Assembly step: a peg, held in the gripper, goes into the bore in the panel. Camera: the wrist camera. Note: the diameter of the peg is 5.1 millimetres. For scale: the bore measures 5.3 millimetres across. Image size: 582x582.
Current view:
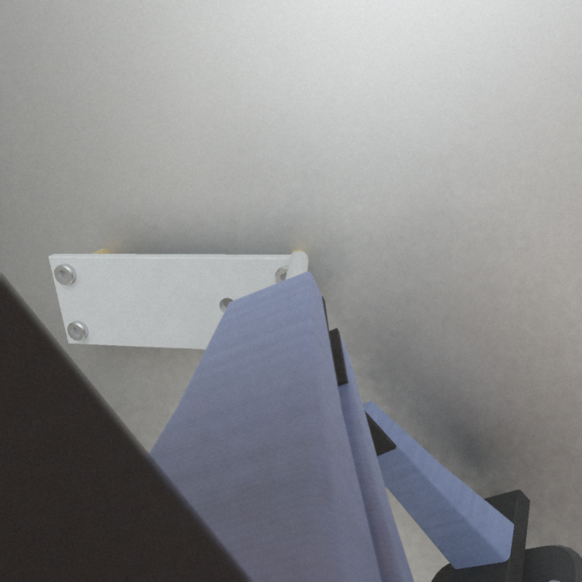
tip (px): x=299, y=260
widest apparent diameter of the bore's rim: 18 px
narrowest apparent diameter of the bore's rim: 16 px

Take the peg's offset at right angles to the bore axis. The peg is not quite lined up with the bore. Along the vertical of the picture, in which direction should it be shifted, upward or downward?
Downward

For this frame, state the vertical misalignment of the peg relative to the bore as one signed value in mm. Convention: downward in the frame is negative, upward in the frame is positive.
+16.2 mm
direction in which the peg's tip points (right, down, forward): [0.06, -0.36, 0.93]
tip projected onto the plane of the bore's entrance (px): x=300, y=257
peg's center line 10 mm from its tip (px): x=297, y=271
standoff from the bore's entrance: 2.6 mm
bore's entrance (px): x=227, y=306
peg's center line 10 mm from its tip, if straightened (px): x=293, y=270
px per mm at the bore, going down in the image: 3.1

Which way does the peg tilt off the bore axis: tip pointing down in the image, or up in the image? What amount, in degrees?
1 deg up

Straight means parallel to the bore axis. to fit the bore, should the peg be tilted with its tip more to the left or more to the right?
right

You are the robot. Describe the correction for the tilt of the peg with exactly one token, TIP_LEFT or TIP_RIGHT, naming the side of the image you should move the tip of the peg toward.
TIP_RIGHT
